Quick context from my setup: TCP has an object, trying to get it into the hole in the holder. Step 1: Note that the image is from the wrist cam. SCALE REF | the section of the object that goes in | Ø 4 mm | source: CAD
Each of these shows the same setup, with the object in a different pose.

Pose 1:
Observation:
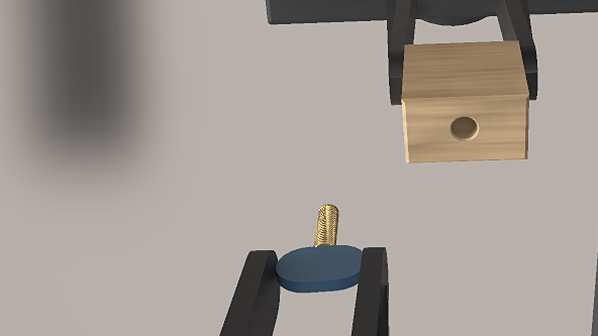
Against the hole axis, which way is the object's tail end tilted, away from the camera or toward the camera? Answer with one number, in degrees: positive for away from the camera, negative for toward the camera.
-9

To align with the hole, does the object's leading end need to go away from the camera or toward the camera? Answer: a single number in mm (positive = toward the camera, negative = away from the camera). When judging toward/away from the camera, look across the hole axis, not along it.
13

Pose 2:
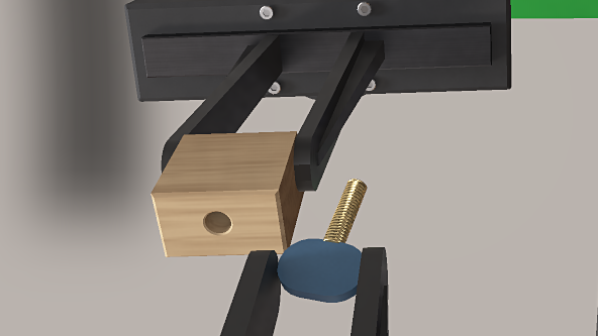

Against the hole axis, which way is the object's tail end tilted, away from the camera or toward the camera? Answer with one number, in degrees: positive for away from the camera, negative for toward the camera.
22

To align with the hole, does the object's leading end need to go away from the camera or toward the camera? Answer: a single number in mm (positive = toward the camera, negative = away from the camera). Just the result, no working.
-18

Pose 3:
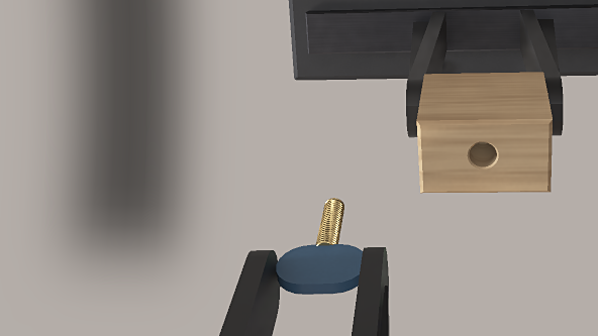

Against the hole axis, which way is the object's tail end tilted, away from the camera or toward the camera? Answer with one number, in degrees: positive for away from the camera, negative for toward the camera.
3

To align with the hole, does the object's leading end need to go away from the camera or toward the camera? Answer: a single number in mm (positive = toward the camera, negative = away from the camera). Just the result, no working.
15

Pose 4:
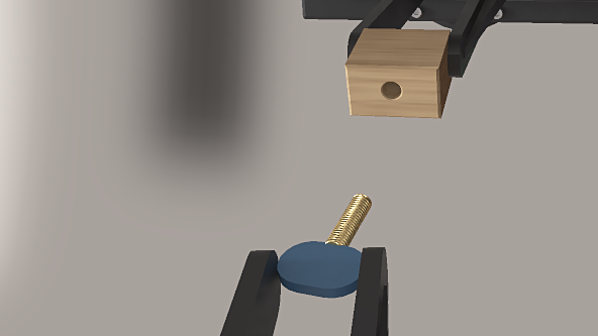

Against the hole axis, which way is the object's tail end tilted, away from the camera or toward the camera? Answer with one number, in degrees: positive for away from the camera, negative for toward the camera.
5

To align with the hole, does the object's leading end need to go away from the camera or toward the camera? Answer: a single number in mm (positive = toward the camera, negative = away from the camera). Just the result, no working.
-11
